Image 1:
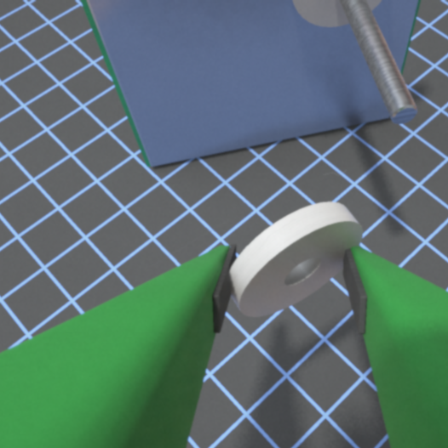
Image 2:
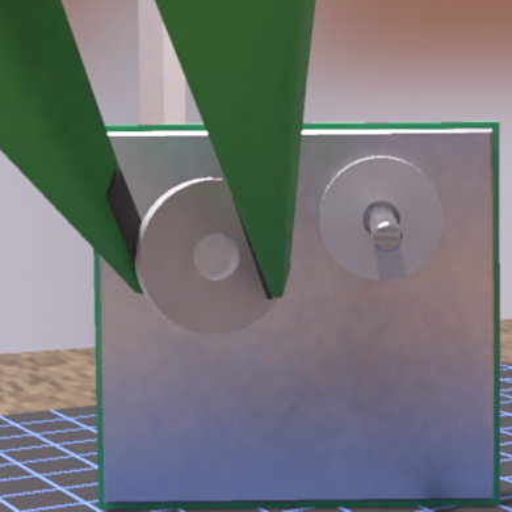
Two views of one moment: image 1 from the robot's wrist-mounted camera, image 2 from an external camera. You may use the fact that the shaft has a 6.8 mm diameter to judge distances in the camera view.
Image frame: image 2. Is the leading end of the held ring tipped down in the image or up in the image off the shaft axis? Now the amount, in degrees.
down, 1°

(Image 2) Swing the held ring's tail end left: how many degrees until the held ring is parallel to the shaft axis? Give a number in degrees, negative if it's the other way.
+18

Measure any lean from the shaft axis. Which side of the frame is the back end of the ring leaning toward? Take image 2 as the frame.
Right

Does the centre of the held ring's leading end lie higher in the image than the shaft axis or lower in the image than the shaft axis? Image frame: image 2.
lower

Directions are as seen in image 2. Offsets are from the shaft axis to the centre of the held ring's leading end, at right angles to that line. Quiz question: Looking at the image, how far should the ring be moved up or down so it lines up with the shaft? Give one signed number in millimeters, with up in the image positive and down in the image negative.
+0.8 mm
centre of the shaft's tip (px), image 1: (405, 116)
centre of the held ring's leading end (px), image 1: (288, 252)
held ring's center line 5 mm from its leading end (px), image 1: (301, 269)
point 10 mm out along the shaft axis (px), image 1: (419, 147)
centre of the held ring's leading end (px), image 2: (210, 254)
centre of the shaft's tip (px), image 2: (387, 237)
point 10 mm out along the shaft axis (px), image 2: (389, 241)
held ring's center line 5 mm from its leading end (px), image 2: (215, 256)
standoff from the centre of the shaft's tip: 29.5 mm
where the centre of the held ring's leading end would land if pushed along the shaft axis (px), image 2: (219, 241)
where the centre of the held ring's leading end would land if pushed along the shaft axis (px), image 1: (258, 147)
